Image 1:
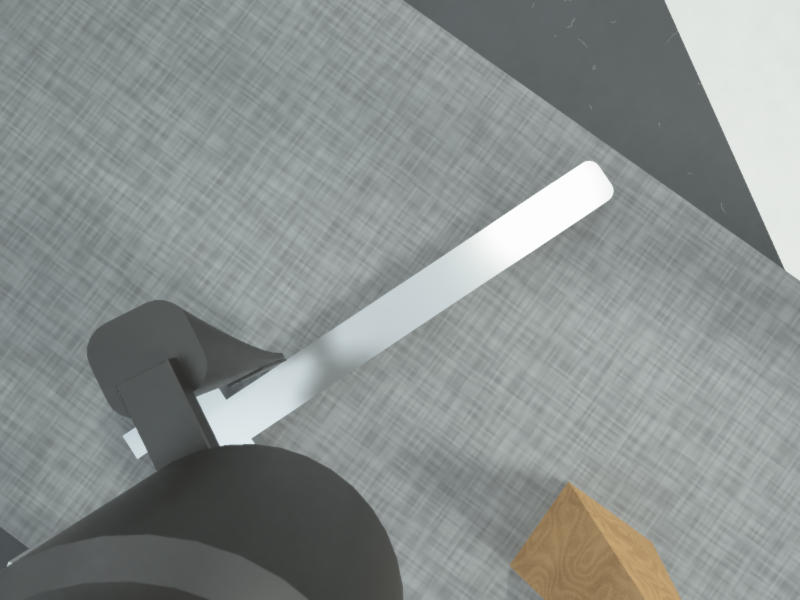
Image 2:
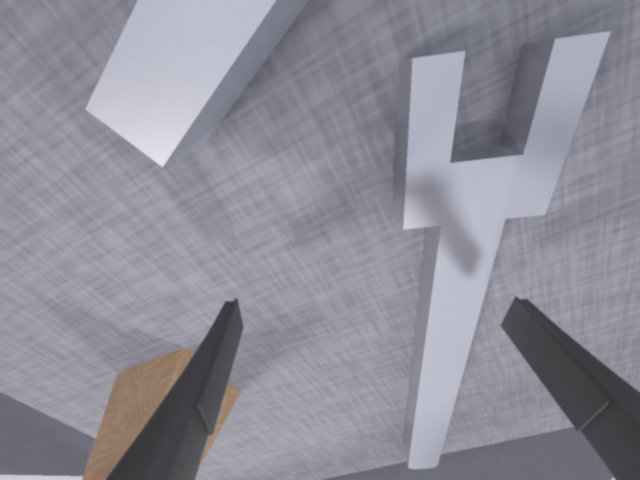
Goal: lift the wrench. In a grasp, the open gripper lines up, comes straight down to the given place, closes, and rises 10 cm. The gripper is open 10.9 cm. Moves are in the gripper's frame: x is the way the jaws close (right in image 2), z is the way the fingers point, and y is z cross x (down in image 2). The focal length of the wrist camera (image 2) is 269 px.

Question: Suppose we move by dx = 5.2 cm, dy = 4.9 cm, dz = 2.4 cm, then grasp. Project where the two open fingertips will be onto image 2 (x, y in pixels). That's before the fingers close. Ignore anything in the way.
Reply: [353, 341] and [540, 339]

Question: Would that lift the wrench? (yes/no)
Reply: yes

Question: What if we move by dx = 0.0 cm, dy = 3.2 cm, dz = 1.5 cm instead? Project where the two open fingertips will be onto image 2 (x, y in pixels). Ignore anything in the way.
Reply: [257, 334] and [467, 332]

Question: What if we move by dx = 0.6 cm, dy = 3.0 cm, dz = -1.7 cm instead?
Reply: [255, 394] and [518, 392]
